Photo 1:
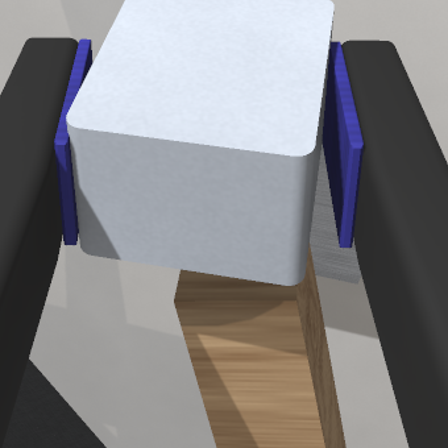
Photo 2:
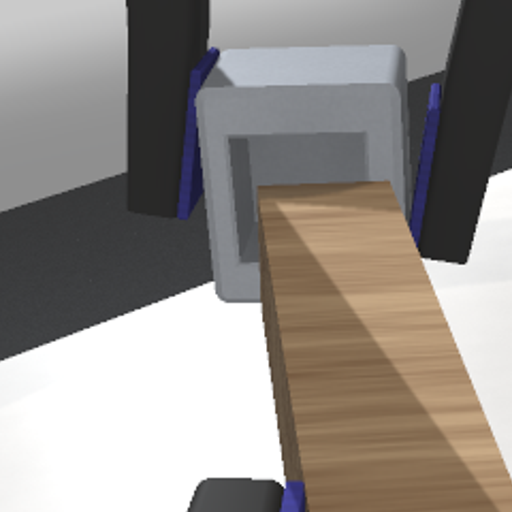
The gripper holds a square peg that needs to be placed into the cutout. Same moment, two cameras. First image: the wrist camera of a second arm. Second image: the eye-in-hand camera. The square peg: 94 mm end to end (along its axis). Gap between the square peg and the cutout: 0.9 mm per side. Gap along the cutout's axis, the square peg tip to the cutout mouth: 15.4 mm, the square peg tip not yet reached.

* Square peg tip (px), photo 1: [241, 252]
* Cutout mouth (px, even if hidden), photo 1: [208, 182]
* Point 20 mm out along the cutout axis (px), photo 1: [209, 273]
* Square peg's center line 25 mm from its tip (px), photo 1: [264, 354]
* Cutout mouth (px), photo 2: [300, 201]
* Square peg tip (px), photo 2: [324, 245]
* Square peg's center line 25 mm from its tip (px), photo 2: [342, 316]
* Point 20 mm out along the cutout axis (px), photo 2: [285, 250]
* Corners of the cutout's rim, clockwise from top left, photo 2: [227, 138], [363, 135], [370, 262], [239, 264]
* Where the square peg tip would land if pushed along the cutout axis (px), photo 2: [333, 207]
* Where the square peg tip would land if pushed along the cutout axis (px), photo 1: [242, 182]

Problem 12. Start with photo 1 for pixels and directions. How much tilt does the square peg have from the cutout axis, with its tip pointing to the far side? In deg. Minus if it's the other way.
2

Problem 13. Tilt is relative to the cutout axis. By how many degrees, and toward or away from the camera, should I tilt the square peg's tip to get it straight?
2 degrees, toward the camera.

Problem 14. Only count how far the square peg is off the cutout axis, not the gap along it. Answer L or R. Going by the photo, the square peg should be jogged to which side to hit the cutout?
L

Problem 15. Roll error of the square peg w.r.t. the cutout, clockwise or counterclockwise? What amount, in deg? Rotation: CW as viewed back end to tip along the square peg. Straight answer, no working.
3° clockwise

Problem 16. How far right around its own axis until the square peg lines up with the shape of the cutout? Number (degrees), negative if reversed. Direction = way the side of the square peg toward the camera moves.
-3

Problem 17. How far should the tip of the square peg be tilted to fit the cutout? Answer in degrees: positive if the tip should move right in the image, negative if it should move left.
+10°

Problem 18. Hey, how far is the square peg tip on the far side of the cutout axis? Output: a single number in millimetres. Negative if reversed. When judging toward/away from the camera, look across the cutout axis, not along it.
0

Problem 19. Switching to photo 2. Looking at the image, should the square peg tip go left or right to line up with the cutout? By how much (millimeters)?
5 mm left

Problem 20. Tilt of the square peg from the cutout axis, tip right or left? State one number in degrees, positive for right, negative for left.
-10

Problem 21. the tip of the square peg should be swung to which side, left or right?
right
